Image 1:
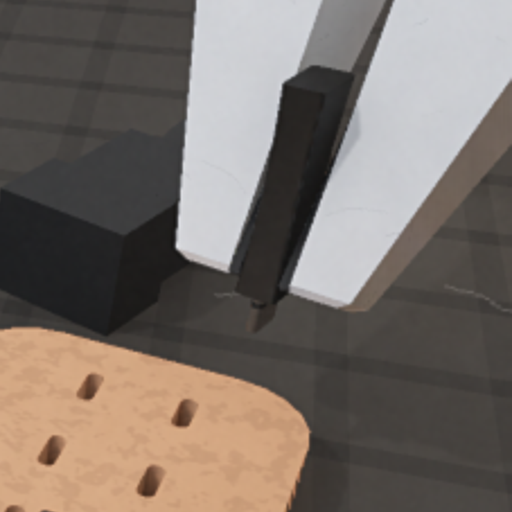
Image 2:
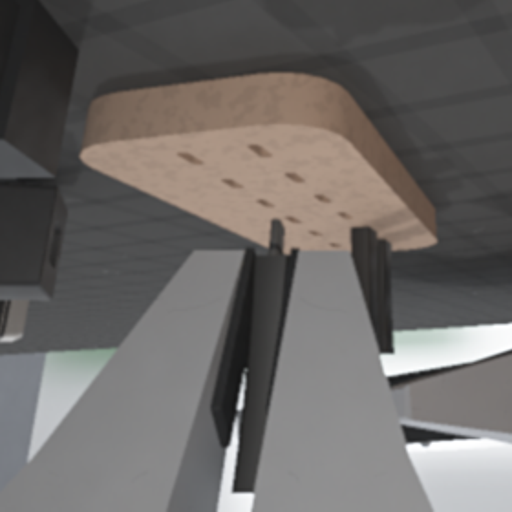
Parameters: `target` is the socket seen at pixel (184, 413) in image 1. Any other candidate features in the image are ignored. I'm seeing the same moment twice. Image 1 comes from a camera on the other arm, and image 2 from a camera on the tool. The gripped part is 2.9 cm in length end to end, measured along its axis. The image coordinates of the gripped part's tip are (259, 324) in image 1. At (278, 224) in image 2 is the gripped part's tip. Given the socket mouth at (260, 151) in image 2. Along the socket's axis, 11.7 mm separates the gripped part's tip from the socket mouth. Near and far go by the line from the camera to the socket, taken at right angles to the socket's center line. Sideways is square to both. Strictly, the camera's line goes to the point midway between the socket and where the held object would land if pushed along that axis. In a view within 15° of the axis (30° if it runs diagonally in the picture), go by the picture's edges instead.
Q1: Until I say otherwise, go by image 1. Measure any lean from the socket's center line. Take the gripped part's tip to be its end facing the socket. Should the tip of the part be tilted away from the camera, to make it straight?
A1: Yes

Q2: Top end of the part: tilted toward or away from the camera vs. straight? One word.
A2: away

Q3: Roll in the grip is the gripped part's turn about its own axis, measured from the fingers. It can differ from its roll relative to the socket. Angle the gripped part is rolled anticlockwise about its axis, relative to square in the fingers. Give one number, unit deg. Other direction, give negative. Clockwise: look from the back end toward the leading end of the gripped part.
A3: 0

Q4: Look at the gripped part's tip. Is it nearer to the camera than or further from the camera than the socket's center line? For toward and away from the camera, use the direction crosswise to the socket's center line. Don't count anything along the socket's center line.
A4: further

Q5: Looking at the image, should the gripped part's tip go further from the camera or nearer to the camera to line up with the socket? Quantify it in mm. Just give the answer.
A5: 4 mm nearer
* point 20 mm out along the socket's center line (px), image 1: (217, 269)
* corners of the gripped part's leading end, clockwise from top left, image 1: (243, 330), (264, 313), (275, 317), (254, 334)
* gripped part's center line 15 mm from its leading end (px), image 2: (268, 349)
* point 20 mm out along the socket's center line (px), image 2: (252, 296)
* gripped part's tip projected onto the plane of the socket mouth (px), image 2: (282, 138)
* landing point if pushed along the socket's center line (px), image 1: (238, 406)

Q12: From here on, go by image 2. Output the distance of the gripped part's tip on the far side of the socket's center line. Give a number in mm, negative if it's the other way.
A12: -6
